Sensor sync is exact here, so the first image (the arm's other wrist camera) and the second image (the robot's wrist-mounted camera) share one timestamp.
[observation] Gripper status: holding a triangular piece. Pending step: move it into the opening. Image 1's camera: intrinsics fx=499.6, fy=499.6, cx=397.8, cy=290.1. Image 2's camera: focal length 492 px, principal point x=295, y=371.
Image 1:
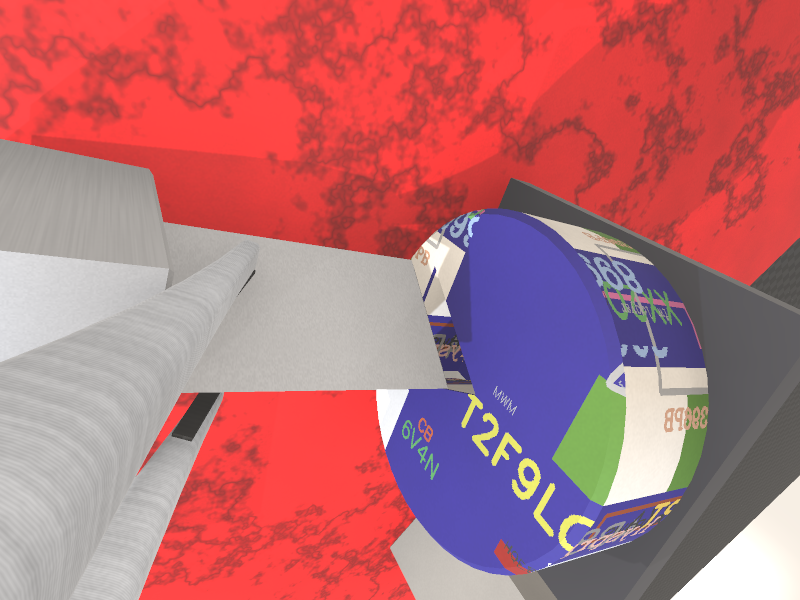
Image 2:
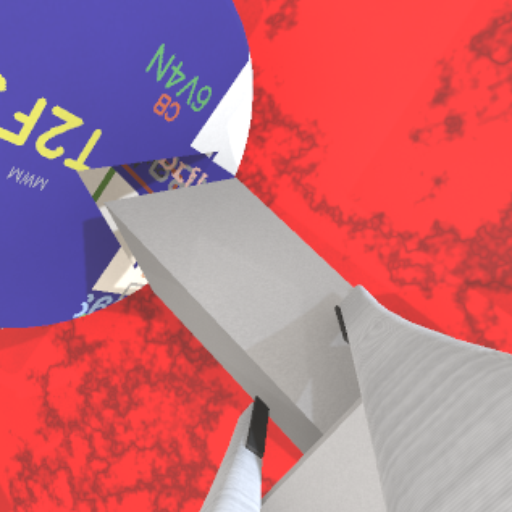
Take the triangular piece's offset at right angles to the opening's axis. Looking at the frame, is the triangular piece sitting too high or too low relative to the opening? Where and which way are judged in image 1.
Too high
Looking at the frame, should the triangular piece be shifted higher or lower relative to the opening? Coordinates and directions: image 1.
Lower
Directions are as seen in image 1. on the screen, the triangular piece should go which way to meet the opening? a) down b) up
a
